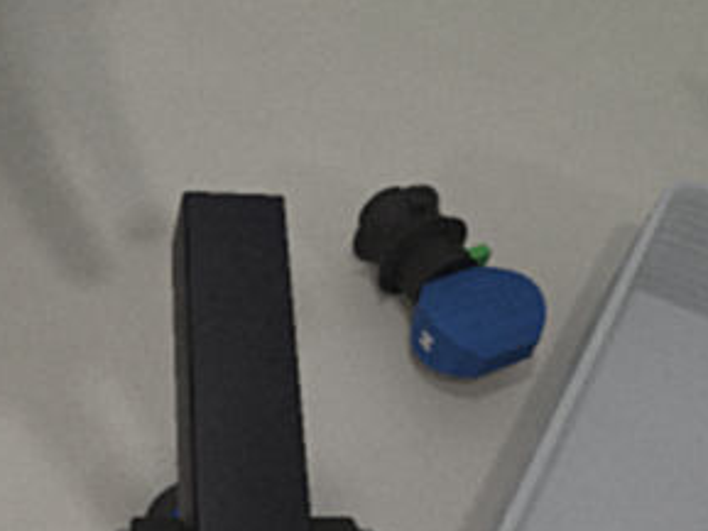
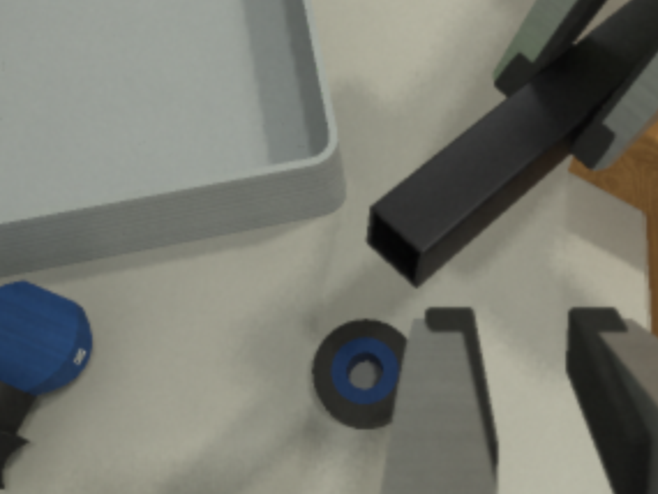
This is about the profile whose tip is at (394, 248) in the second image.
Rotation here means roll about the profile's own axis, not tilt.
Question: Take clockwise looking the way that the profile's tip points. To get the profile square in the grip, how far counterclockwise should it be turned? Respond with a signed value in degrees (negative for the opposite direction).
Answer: +4

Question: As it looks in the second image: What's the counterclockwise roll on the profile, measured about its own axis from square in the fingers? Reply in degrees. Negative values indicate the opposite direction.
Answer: +4

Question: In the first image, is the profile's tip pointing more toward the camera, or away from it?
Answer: Away
